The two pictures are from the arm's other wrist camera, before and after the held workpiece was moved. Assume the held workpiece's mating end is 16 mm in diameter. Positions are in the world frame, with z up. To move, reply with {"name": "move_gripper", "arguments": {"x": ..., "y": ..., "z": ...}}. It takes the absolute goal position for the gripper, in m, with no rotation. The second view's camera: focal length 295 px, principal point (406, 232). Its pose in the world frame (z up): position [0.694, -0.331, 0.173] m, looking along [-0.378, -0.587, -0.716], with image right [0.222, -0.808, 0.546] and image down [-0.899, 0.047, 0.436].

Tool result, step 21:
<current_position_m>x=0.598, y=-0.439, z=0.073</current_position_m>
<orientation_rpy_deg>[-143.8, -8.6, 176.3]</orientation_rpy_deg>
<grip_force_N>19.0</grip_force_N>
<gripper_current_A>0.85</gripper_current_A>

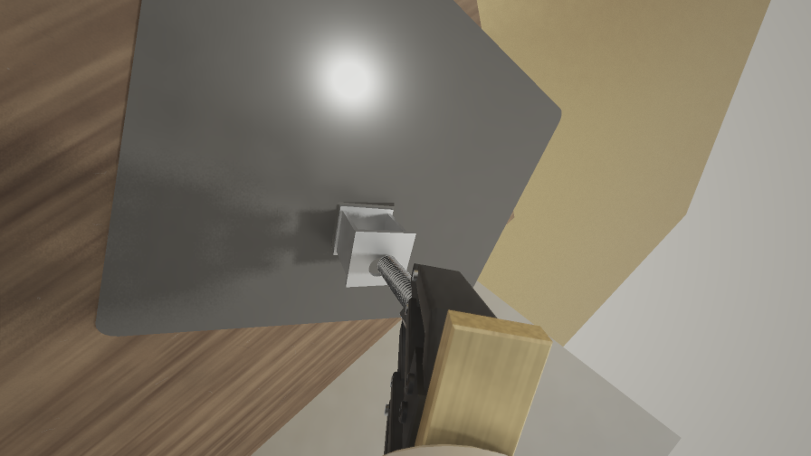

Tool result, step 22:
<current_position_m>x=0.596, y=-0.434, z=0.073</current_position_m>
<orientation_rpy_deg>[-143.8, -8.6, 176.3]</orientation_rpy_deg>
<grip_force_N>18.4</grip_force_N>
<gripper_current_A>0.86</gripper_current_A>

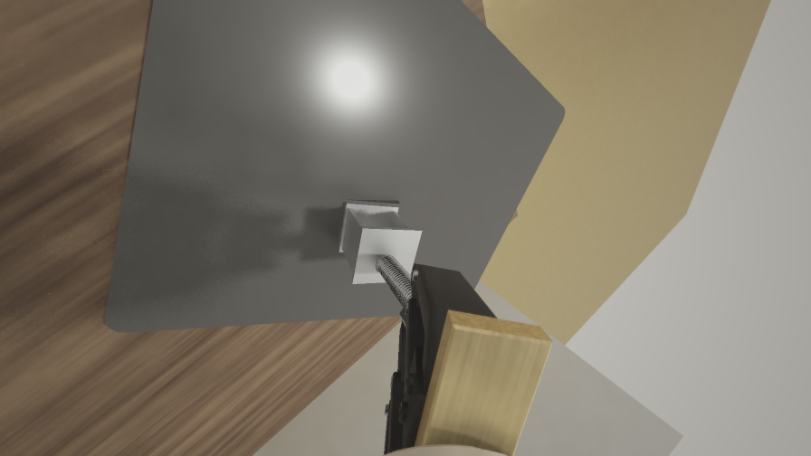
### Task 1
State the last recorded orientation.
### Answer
[-143.8, -8.6, 176.3]

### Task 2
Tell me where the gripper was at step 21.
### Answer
x=0.598, y=-0.439, z=0.073

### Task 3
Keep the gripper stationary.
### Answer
{"name": "move_gripper", "arguments": {"x": 0.596, "y": -0.434, "z": 0.073}}
